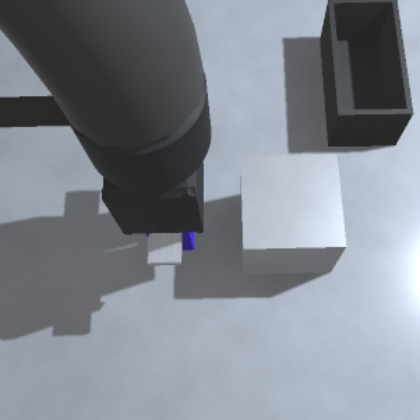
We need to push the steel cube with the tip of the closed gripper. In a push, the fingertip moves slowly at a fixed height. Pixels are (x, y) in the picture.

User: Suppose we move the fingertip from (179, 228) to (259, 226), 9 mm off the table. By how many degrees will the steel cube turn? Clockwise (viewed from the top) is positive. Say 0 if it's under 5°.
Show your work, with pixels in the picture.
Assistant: In the picture, it goes mostly right.
The center of mass is at (287, 217). Projected to the push's height, it's at (285, 228).
The push's line passes through the center of mass.
Pushing right, through the center of mass, slides it with almost no turn.
Answer: 0
